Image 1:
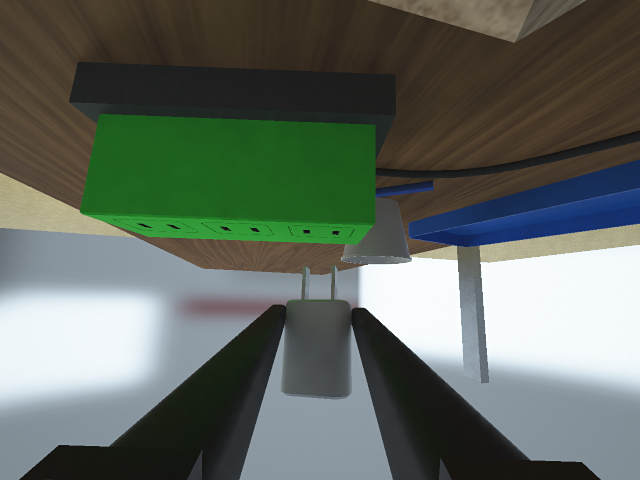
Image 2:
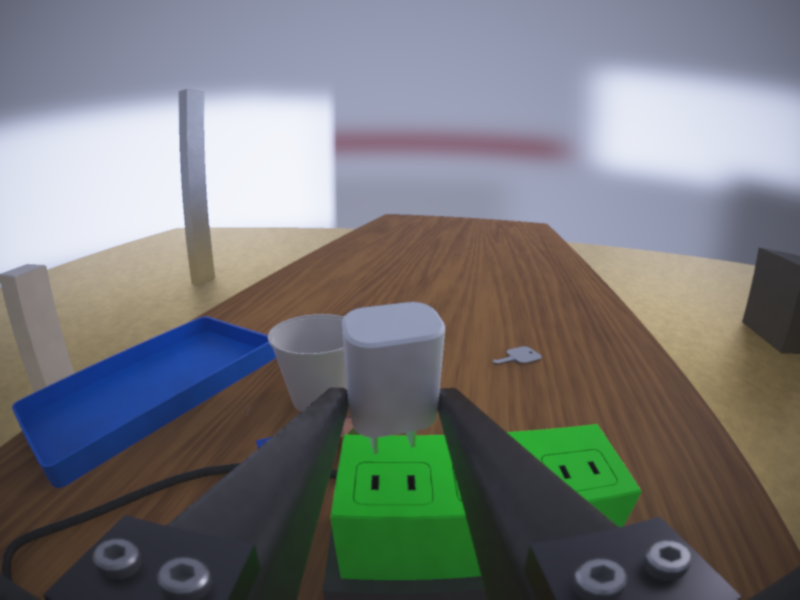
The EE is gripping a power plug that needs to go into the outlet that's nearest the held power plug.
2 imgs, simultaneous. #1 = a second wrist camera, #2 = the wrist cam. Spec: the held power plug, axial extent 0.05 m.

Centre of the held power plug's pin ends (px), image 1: (320,267)
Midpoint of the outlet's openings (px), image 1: (321,232)
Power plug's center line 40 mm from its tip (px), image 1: (317,365)
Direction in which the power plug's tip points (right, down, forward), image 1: [0.03, -0.94, 0.34]
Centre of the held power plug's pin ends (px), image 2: (392,444)
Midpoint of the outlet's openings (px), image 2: (393,482)
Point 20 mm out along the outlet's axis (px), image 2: (393,440)
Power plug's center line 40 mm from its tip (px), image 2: (392,350)
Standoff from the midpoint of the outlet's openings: 1.5 cm
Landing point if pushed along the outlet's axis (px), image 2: (392,474)
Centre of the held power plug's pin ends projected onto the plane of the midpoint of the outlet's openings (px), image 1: (321,234)
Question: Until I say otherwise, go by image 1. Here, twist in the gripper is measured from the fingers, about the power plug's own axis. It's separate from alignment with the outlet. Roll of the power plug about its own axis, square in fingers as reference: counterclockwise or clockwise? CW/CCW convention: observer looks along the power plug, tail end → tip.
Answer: Counterclockwise
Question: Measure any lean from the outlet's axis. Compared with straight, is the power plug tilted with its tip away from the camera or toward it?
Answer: It's tilted with its tip away from the camera.
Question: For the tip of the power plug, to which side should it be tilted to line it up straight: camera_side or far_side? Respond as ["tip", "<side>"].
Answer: ["tip", "camera_side"]
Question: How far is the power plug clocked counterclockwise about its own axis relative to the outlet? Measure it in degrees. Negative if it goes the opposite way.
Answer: 14.0
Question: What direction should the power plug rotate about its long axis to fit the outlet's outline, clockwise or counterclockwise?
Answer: Clockwise
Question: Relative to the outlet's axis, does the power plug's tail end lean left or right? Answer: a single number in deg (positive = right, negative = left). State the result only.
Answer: 0.2
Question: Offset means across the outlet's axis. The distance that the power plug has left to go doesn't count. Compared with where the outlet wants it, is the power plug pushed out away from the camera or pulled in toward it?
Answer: Pushed out
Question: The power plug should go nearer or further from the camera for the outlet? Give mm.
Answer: Nearer, 4 mm.
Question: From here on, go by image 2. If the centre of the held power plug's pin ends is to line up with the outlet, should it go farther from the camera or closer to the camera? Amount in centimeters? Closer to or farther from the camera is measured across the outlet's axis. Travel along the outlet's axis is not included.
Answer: Closer, 0.4 cm
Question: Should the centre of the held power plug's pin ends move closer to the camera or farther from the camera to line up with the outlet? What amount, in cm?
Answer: Closer, 0.4 cm
